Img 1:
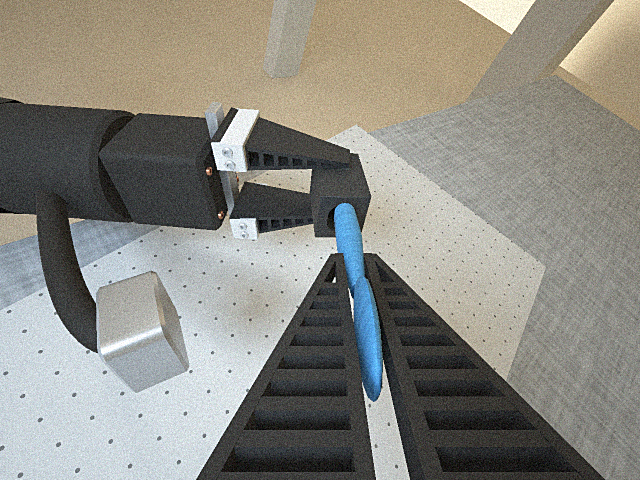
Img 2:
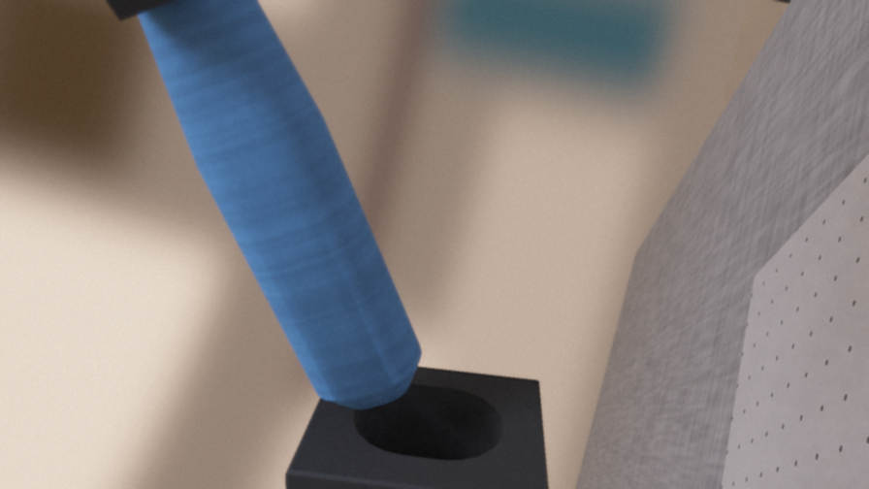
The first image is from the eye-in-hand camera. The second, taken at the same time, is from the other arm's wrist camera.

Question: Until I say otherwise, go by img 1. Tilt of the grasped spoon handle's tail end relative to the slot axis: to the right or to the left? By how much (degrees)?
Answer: 1 degree left

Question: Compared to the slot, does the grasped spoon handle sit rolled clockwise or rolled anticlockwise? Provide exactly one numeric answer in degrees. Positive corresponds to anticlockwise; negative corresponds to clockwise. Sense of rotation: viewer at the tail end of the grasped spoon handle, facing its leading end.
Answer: 5

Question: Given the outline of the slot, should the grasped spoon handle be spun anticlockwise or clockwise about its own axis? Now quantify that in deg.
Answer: 5 degrees clockwise

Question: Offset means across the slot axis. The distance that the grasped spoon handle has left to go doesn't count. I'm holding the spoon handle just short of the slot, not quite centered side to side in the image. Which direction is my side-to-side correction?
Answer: Leftward.

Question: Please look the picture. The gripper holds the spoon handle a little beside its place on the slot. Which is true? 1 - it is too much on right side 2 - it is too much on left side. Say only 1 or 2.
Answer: 1

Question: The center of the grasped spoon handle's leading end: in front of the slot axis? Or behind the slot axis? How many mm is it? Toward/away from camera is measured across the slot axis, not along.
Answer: 7.1 mm in front

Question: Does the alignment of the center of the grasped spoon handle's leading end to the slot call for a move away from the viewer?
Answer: Yes

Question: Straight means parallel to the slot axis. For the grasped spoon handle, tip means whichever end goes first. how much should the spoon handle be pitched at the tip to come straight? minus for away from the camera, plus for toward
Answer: +24°

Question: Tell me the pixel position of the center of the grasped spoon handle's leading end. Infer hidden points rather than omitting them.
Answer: [344, 214]

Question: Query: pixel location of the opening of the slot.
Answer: [341, 218]

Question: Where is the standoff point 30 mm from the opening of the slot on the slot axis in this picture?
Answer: [350, 259]

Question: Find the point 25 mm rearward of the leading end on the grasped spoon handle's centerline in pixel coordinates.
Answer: [347, 232]

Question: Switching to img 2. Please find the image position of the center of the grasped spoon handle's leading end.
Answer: [378, 389]

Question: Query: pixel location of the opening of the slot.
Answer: [428, 419]

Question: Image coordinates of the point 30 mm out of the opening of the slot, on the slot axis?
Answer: [445, 218]

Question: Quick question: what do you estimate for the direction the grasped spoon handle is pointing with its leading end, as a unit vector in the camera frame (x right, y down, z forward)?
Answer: [0.32, 0.85, 0.42]

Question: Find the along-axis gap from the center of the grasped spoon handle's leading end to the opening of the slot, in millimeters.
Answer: 4.1

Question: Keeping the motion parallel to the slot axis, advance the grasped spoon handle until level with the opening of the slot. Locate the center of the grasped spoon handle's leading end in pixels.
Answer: [377, 414]

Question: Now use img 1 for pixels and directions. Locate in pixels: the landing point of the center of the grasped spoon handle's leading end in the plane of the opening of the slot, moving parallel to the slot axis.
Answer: [343, 209]

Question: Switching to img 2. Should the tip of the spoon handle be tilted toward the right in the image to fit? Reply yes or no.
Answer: no

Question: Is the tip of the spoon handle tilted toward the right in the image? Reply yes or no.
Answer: yes
